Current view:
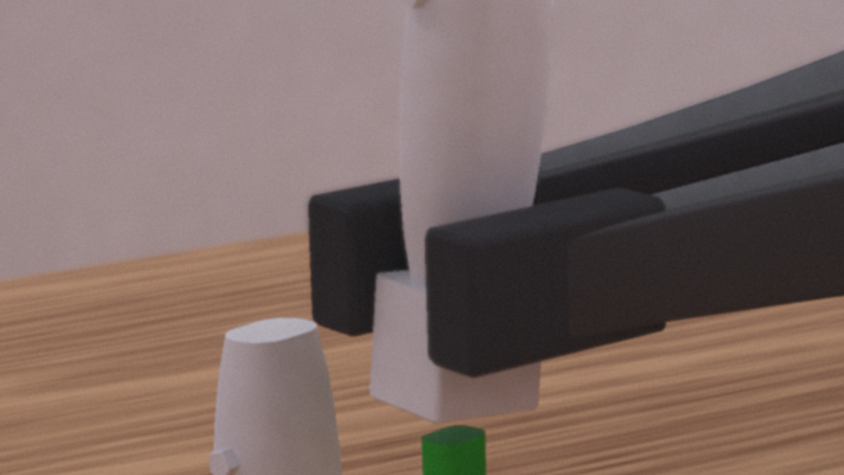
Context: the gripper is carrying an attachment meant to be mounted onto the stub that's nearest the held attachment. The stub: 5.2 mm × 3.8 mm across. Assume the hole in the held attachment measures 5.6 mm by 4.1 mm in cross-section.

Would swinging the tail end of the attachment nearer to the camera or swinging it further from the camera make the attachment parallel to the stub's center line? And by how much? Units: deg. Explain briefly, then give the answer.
If it were straight, the attachment would be seen about 73° from end-on
It's seen about 75° from end-on
Its tail end leans 75 - 73 = 2° further from the camera, so its lower end points nearer to the camera
Answer: 2° nearer
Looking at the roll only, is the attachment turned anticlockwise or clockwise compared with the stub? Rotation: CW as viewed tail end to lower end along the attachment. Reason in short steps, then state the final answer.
Across its lower end, its midline runs from (400,411) to (505,396)
Matched to the stub, that would run from (408,414) to (496,394)
So it's rolled about 11° clockwise
Answer: Clockwise
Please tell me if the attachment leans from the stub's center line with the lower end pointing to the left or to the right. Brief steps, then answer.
Lower end at (453,404)
30 mm back along its center line: (478,29)
If it were straight, that would be at (442,30)
The difference has a component of 36.8 px to the right
At about 12.98 px/mm, that's 36.8 / 12.98 = 2.8 mm
Its tail end leans asin(2.8 / 30) = 5° that way, so its lower end points to the left
Answer: Left
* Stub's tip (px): (453,434)
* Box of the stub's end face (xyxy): [421, 425, 485, 445]
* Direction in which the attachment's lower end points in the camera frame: [-0.05, 0.97, 0.23]
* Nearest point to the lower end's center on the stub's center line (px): (452,404)
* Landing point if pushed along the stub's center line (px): (454,434)
